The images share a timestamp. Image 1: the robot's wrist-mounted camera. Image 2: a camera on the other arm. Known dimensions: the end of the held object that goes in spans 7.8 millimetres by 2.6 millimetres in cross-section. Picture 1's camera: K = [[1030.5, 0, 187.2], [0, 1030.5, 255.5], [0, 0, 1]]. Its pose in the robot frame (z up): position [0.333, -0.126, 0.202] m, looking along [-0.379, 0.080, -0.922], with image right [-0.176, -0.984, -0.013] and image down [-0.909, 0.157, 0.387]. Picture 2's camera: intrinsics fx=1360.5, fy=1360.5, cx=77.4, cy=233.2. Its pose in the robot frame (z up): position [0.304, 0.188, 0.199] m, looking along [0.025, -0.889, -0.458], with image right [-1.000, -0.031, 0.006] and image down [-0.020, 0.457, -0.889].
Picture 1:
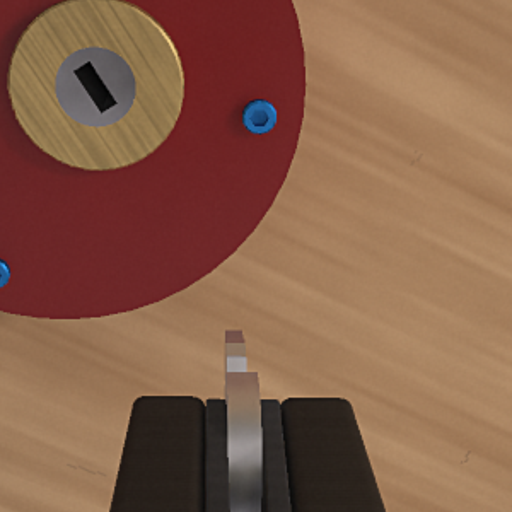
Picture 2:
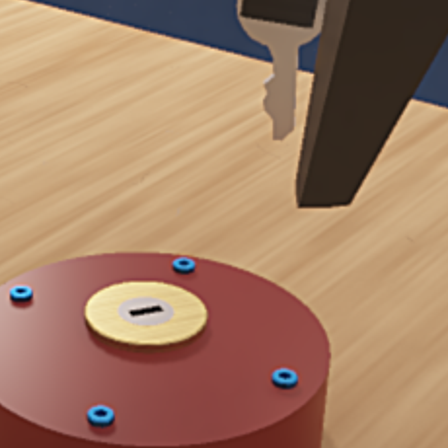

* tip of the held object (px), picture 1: (233, 337)
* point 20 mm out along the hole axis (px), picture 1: (83, 118)
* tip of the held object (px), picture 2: (277, 138)
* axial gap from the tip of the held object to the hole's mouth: 0.0391 m
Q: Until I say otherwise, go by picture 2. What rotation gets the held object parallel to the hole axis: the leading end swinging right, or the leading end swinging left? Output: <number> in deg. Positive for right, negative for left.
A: -2.0
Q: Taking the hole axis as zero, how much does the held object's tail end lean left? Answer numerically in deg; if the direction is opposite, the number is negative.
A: 2.0
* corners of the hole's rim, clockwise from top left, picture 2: (127, 310), (159, 305), (164, 311), (132, 317)
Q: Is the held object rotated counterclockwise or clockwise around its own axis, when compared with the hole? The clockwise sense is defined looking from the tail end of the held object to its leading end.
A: clockwise
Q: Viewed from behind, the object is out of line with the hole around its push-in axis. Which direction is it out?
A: Clockwise
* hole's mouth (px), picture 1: (95, 87)
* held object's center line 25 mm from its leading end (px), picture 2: (281, 40)
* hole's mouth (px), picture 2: (145, 311)
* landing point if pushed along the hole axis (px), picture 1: (227, 238)
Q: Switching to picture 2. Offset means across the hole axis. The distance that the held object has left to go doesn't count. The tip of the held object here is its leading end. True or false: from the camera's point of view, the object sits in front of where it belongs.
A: False
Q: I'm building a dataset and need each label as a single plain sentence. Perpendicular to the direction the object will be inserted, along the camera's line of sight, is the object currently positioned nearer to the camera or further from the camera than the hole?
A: It is positioned further from the camera.
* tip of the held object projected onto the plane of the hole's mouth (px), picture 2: (266, 278)
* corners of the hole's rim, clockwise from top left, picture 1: (73, 71), (89, 60), (117, 103), (101, 113)
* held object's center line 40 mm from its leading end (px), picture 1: (242, 494)
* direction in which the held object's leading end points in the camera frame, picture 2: [0.03, 0.89, 0.45]
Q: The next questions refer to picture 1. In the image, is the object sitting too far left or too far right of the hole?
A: Right
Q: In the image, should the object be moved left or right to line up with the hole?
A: Left
